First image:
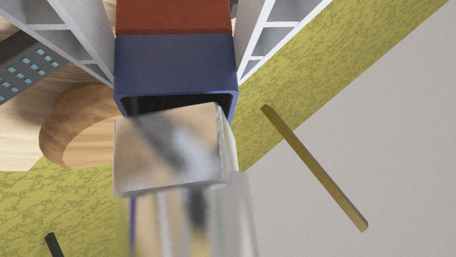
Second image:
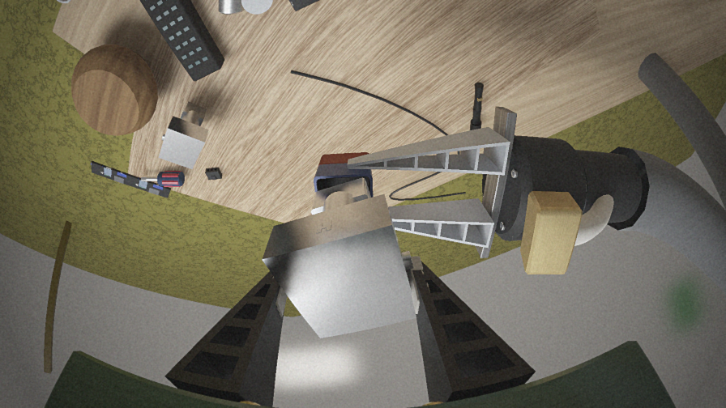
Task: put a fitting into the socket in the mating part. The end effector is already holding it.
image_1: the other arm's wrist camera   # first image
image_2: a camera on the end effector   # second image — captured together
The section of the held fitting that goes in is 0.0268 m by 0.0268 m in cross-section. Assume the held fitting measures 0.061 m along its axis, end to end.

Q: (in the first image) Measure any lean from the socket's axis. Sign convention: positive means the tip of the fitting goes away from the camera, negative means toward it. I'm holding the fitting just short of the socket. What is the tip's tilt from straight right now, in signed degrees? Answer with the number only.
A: 2.1
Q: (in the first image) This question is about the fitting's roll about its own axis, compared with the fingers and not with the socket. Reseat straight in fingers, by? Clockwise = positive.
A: +15.6°
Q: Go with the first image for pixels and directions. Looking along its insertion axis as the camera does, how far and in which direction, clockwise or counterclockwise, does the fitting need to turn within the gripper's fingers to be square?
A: It needs to turn 15.6° clockwise in the fingers.
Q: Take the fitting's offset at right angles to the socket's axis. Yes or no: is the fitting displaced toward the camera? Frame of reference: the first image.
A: Yes
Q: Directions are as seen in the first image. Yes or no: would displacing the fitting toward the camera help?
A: No
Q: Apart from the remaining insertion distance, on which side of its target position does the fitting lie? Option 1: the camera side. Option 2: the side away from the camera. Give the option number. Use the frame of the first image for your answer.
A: 1
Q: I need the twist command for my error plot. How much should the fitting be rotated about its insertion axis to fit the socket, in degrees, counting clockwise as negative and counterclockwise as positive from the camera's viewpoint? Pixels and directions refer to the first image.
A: -14.4°
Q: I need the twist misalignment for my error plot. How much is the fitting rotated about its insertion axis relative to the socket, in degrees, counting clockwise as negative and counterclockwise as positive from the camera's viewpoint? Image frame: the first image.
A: 14.4°
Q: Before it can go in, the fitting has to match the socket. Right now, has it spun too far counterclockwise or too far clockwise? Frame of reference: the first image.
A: counterclockwise
